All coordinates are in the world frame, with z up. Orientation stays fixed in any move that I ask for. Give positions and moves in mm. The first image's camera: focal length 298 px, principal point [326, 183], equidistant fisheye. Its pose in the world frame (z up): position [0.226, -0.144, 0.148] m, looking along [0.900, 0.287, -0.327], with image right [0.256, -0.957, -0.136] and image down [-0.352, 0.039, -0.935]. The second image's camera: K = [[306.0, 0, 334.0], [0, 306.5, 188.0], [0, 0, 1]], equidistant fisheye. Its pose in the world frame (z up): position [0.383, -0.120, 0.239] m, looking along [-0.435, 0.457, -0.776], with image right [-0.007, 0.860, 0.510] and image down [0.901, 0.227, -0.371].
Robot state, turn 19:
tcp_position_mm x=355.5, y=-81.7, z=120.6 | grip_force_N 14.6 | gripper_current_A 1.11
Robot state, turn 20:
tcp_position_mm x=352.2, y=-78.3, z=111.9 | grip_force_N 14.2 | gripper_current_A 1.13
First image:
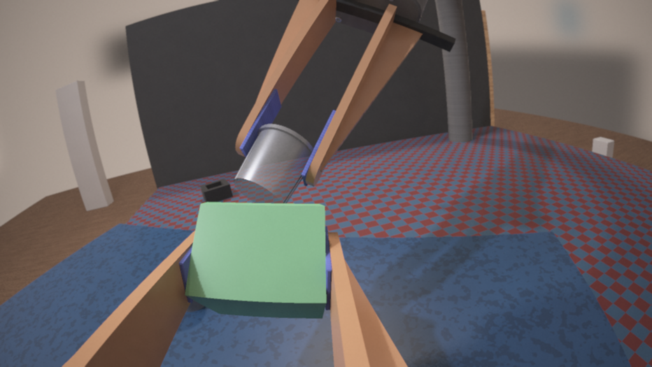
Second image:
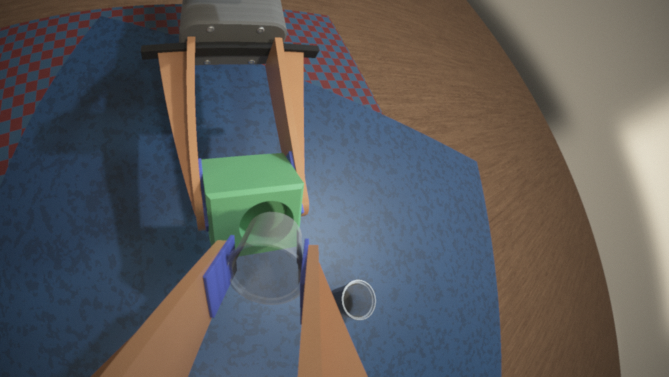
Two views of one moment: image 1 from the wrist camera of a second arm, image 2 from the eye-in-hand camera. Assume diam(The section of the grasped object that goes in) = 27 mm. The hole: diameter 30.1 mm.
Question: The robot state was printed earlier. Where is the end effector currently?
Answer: x=352.2, y=-78.3, z=111.9

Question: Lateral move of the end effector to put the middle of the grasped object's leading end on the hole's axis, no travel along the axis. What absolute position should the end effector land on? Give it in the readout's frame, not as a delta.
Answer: x=354.1, y=-77.3, z=109.2

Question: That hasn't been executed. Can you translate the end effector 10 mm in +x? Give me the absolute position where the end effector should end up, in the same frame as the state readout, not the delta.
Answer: x=362.2, y=-78.3, z=111.9
